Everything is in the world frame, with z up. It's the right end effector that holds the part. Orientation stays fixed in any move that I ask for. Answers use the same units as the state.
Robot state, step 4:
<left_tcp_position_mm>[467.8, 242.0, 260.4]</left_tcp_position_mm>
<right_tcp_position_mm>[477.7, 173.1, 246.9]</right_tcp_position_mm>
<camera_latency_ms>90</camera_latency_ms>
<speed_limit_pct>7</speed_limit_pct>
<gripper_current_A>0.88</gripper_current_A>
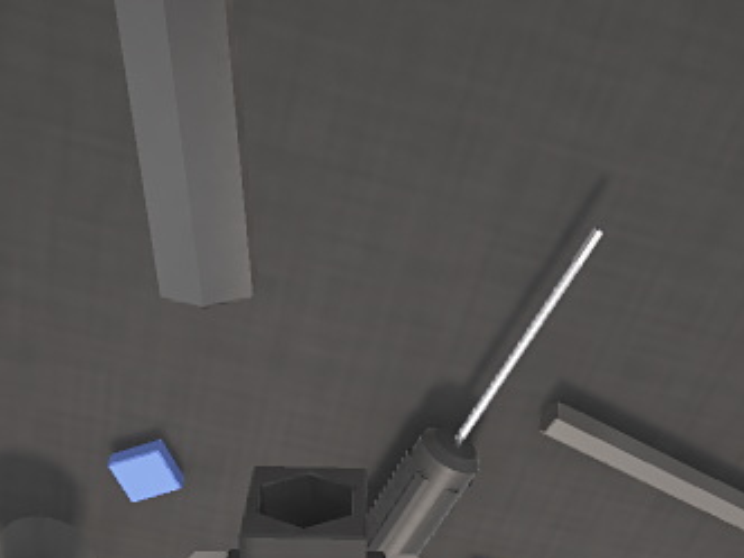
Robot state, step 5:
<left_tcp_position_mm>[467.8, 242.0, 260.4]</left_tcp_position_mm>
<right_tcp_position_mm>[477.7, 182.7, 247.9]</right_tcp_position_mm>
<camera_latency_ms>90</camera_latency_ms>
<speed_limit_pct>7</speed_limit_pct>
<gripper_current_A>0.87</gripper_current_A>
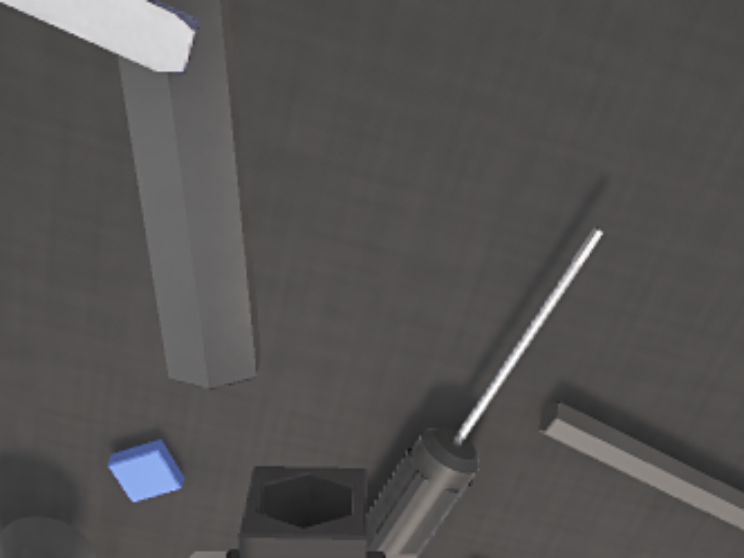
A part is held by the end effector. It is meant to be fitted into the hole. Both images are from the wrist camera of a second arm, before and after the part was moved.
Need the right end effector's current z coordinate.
247.9 mm

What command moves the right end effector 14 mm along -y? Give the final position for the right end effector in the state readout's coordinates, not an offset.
[477.7, 168.7, 247.9]

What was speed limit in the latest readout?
7%
